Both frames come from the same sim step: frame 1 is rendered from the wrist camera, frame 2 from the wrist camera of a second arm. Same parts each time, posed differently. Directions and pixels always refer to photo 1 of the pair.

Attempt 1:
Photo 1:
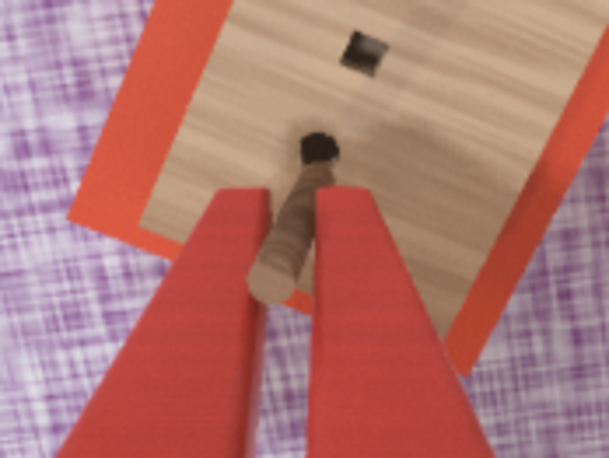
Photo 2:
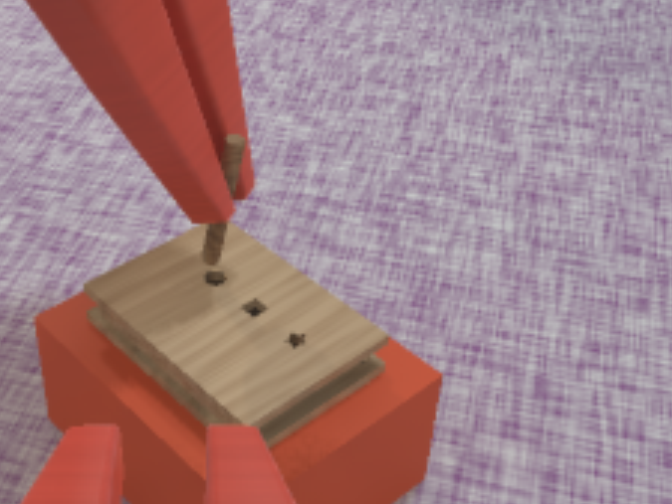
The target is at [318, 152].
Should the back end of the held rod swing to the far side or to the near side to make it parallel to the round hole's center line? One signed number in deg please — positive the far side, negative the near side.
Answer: 9
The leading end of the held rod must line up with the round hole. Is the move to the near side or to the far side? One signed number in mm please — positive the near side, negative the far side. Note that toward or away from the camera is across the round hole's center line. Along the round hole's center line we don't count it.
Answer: 1

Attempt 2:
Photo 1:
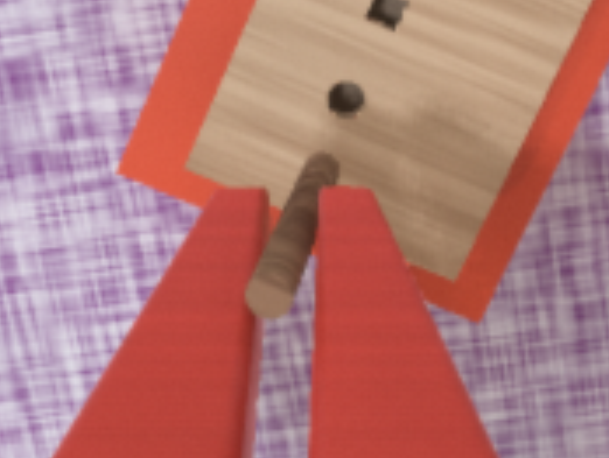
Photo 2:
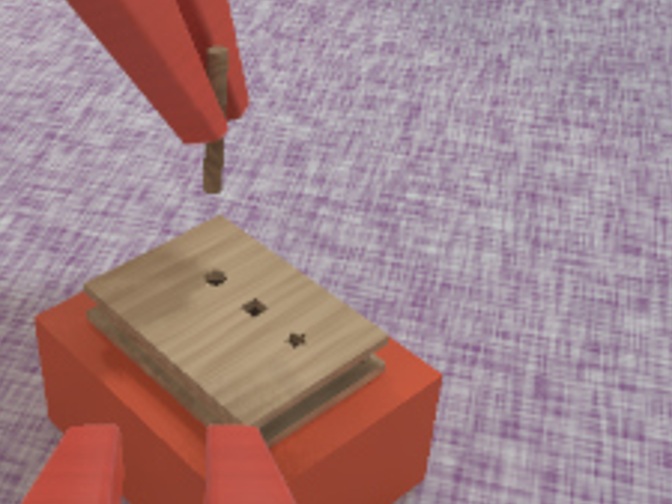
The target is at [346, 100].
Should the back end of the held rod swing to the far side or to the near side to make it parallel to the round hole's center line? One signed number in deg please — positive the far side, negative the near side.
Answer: -1
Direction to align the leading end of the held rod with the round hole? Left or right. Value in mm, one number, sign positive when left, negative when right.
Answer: -2
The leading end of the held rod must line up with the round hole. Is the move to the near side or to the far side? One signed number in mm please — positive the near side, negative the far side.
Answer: 2

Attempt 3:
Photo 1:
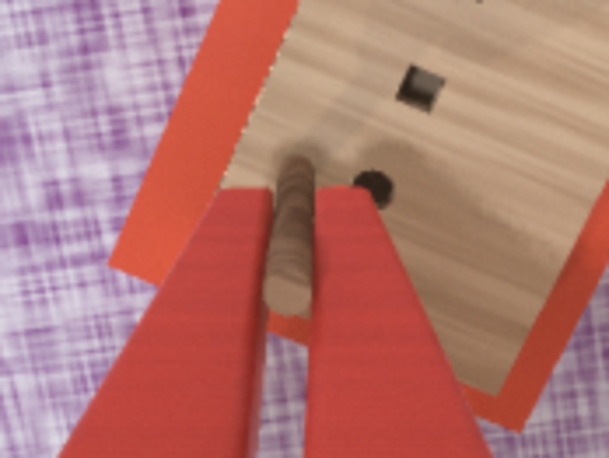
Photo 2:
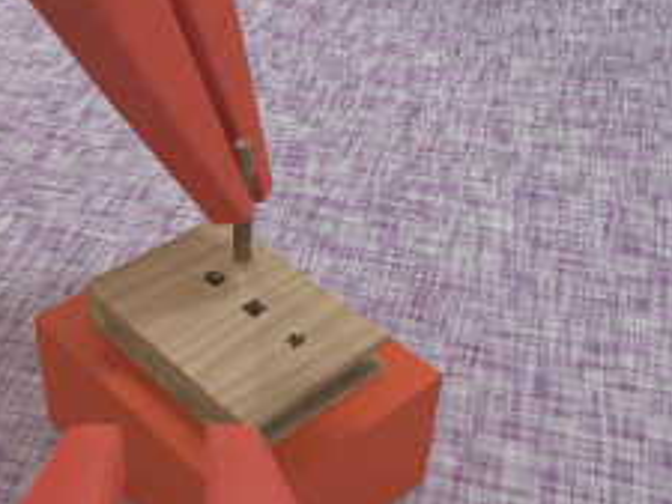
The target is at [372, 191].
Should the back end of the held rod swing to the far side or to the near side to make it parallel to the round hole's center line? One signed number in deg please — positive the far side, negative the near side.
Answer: 2
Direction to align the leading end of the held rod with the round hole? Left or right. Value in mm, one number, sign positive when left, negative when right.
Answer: -10
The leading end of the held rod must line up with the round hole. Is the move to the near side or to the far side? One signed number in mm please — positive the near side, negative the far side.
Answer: -2

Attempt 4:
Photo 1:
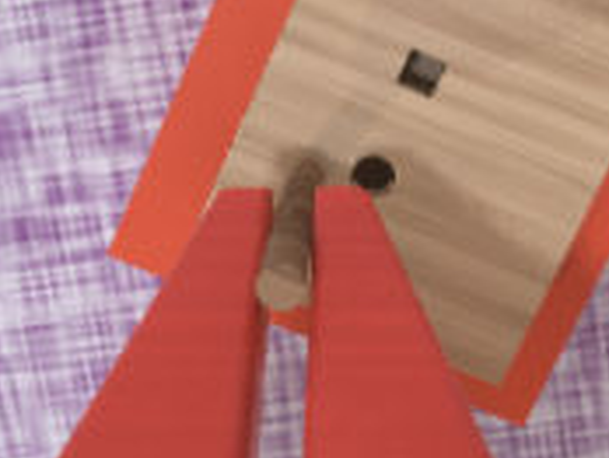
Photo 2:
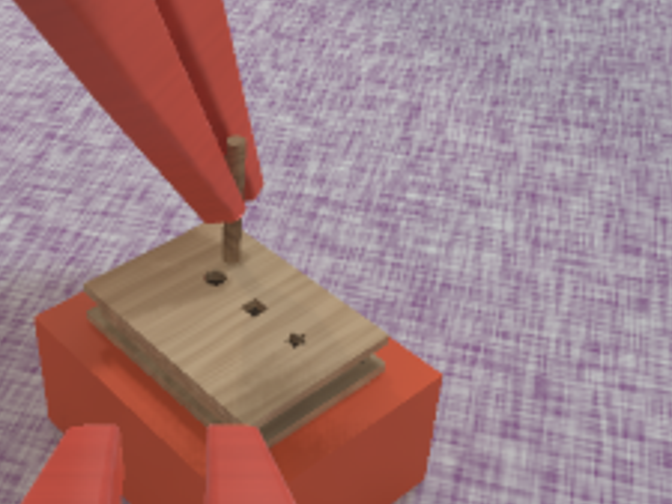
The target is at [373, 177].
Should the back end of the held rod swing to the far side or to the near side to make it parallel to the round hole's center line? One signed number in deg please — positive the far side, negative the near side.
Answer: 2
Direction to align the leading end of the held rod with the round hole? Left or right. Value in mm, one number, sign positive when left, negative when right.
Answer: -8
